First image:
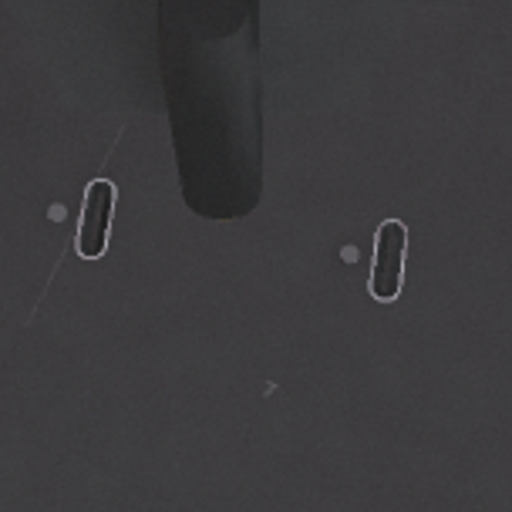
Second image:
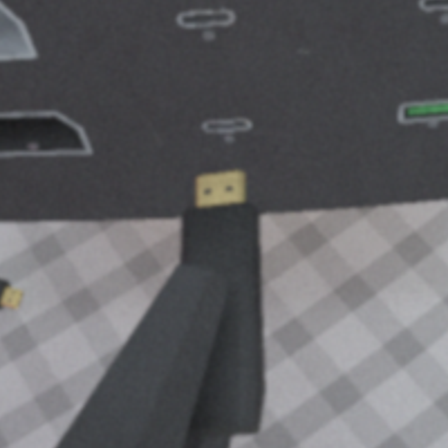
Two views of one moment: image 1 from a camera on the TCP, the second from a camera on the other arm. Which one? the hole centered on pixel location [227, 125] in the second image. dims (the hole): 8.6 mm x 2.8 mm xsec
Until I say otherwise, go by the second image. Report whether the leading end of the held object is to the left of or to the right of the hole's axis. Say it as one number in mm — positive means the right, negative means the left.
-1.1
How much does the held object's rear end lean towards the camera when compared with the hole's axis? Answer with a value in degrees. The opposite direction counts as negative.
0
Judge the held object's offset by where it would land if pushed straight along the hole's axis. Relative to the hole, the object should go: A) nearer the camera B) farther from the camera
B
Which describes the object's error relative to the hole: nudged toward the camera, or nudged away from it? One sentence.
It's nudged toward the camera.
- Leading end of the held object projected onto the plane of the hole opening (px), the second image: (221, 79)
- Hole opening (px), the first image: (96, 218)
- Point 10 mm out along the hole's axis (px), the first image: (85, 188)
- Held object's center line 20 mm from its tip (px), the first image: (217, 98)
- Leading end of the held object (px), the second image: (220, 176)
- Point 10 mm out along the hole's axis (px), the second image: (227, 170)
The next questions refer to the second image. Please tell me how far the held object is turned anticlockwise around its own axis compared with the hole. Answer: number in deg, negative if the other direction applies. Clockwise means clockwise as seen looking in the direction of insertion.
9
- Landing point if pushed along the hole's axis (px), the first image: (231, 243)
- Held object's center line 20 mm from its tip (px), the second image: (220, 287)
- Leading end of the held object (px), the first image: (225, 180)
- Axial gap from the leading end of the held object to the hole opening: 20.1 mm
